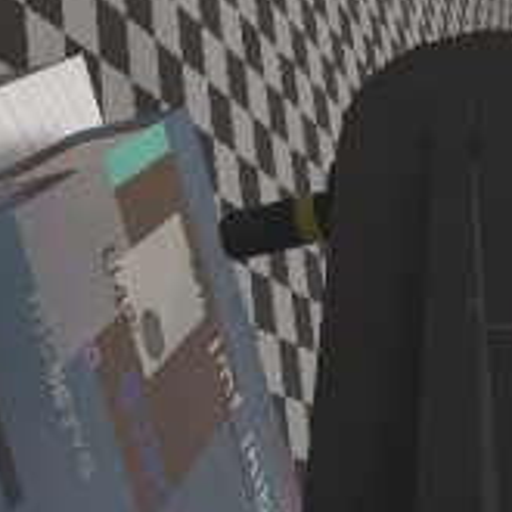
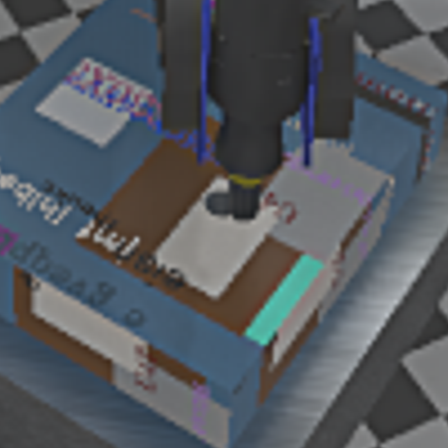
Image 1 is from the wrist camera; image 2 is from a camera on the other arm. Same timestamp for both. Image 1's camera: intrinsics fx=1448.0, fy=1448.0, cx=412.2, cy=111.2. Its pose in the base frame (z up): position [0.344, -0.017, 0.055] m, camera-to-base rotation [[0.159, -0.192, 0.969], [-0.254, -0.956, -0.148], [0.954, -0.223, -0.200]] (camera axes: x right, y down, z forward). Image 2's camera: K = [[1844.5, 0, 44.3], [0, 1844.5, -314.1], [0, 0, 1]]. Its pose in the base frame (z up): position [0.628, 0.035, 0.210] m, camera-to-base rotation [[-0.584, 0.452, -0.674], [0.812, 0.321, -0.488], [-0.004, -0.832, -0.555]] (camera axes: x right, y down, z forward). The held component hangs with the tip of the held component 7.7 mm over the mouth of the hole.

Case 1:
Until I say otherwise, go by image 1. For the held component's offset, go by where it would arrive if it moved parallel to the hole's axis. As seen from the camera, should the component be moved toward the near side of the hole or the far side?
near
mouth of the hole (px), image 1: (152, 334)
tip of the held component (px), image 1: (227, 238)
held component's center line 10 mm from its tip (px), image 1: (325, 215)
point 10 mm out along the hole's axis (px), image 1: (252, 313)
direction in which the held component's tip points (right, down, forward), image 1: [-0.95, 0.23, 0.21]
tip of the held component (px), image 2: (242, 211)
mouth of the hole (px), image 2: (221, 203)
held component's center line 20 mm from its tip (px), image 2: (252, 109)
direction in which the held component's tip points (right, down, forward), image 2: [-0.01, 0.83, 0.55]
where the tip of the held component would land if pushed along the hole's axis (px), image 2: (239, 248)
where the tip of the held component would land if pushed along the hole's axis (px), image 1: (153, 254)
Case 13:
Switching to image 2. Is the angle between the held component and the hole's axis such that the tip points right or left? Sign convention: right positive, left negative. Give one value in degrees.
-1
